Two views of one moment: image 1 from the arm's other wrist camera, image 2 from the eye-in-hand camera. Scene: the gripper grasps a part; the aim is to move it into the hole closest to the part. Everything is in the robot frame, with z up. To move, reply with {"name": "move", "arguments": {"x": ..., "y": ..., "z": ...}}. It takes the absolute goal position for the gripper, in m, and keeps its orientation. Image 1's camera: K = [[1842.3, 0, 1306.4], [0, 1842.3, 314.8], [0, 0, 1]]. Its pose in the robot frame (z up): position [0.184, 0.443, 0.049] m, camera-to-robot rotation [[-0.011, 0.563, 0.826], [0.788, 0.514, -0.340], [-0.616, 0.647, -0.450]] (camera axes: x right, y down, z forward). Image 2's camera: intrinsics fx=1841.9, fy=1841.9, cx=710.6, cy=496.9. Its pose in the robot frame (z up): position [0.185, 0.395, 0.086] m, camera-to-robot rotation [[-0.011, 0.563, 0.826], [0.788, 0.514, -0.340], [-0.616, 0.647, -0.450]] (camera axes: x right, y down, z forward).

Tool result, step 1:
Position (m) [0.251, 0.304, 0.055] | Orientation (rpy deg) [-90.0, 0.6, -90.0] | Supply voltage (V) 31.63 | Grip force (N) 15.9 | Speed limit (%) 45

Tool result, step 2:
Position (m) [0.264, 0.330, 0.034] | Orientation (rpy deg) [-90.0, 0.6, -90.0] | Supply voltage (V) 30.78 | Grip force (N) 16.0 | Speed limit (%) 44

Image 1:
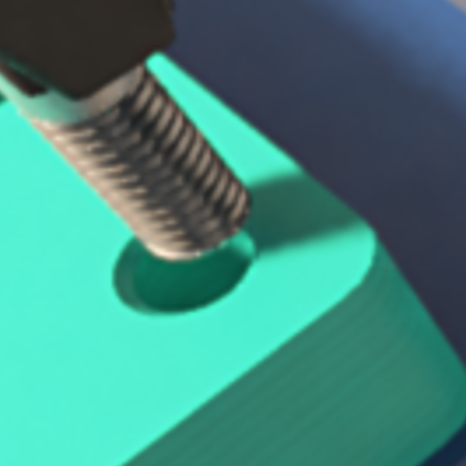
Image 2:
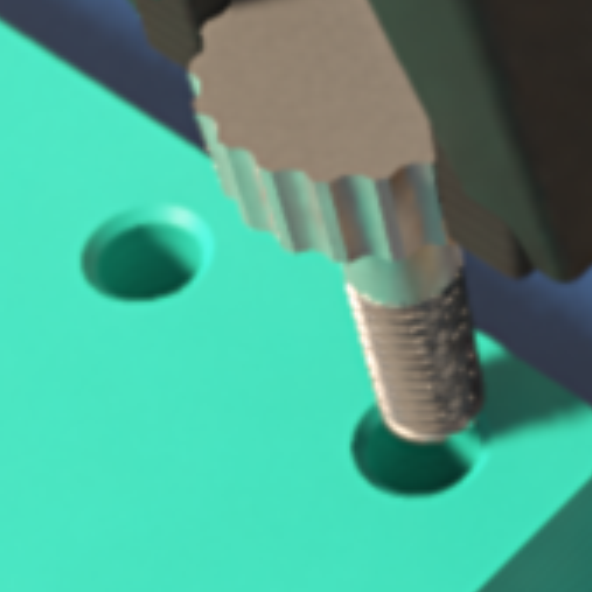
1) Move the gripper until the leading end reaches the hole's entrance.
{"name": "move", "arguments": {"x": 0.266, "y": 0.331, "z": 0.037}}
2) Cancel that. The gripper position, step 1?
[0.251, 0.304, 0.055]
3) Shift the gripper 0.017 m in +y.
{"name": "move", "arguments": {"x": 0.264, "y": 0.347, "z": 0.034}}
